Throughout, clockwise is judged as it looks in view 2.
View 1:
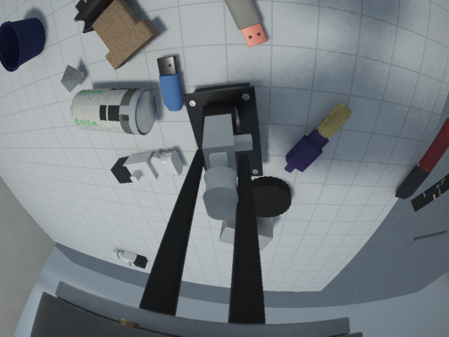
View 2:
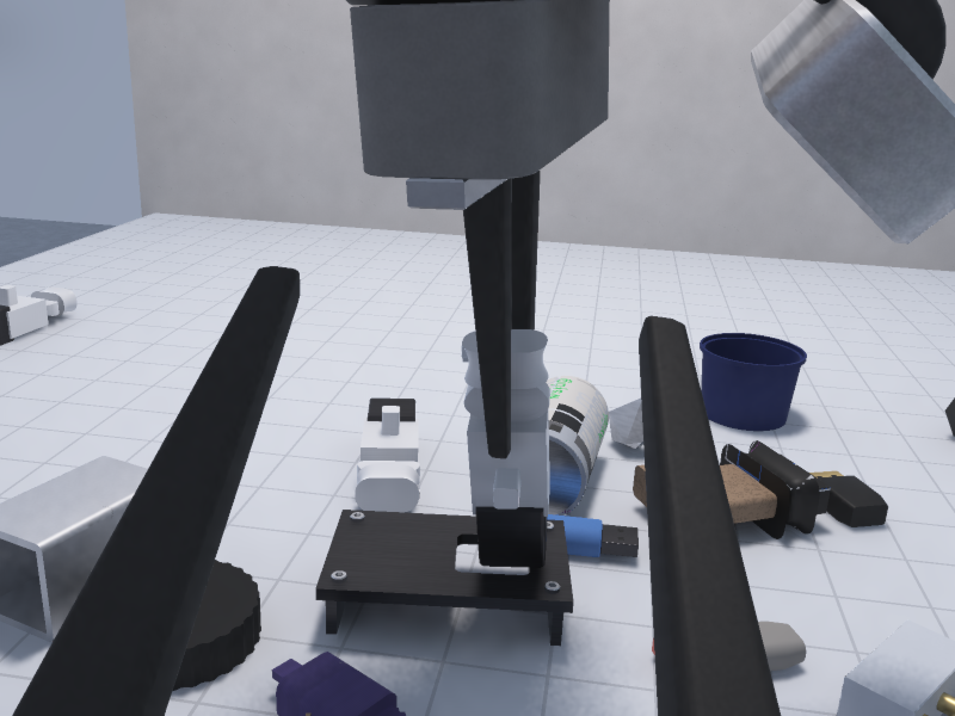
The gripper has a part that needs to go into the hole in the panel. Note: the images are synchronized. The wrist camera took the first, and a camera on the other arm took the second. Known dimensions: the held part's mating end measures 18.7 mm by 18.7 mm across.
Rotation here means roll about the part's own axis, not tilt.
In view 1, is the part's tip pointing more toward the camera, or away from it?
Away

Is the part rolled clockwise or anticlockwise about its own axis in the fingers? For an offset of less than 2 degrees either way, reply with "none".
Anticlockwise

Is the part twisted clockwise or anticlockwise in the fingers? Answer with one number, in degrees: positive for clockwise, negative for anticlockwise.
-12
